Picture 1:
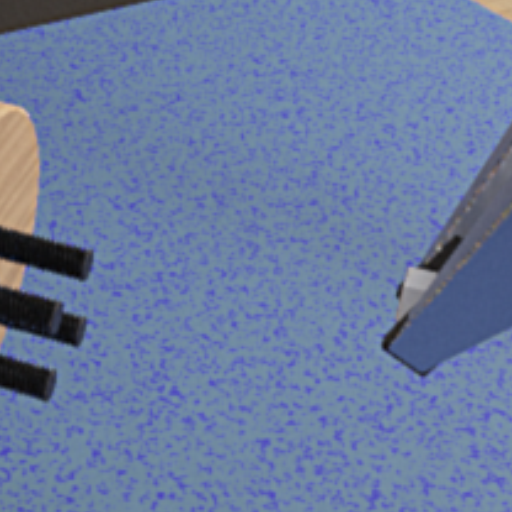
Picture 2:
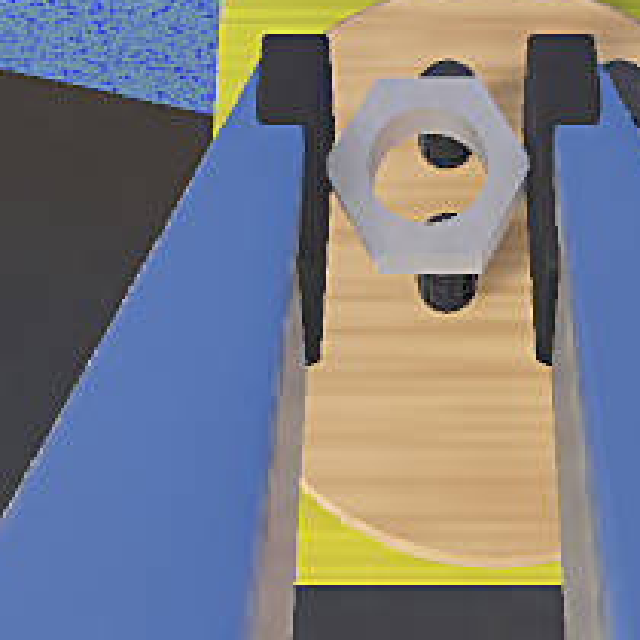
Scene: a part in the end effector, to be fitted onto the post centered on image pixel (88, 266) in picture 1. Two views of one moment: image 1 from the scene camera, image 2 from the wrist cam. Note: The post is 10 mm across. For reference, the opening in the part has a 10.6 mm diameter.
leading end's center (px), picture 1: (399, 300)
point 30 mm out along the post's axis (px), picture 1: (191, 293)
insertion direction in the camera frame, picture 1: [-0.92, -0.24, 0.31]
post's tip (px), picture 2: (448, 244)
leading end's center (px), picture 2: (430, 188)
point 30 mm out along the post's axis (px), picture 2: (451, 193)
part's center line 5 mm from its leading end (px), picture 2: (428, 174)
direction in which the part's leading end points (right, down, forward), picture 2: [0.03, 0.41, 0.91]
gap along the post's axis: 84.3 mm
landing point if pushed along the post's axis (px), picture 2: (429, 337)
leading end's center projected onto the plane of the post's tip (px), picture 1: (95, 222)
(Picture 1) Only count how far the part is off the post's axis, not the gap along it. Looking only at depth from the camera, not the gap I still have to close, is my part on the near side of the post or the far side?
It's on the near side.
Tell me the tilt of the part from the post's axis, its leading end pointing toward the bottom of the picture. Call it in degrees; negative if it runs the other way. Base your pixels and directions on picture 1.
1
